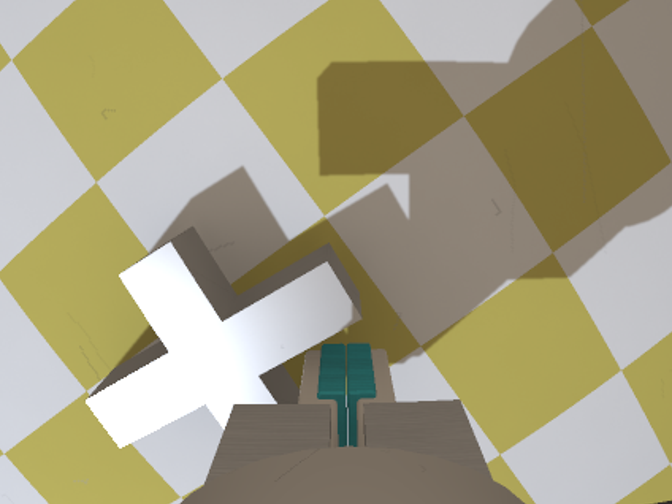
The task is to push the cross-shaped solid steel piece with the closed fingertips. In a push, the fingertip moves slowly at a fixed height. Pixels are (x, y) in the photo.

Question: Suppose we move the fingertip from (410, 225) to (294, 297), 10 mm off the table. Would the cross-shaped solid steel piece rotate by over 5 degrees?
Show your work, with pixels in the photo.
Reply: In the photo, it goes mostly left.
The center of mass is at (221, 347).
The push's line passes through the center of mass.
Pushing left, through the center of mass, slides it with almost no turn.
Answer: No
